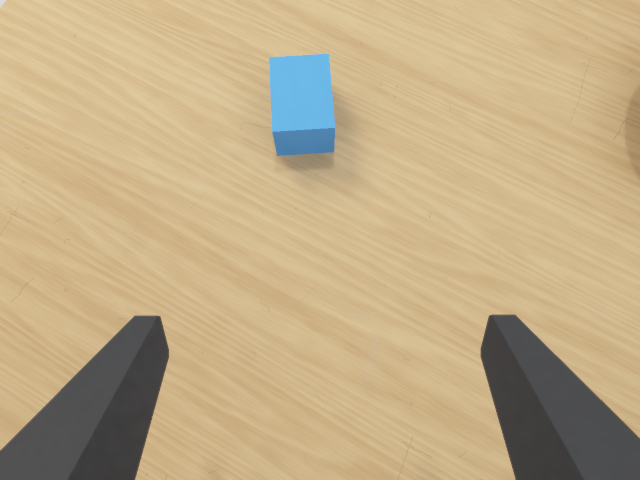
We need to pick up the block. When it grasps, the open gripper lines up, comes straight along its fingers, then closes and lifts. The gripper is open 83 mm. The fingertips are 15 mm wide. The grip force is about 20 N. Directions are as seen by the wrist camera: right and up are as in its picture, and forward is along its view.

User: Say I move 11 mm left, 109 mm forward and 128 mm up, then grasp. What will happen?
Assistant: The fingers miss it, and close on air.

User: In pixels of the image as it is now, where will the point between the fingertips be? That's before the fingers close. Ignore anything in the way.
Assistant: (299, 27)

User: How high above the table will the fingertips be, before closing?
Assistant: 42 mm
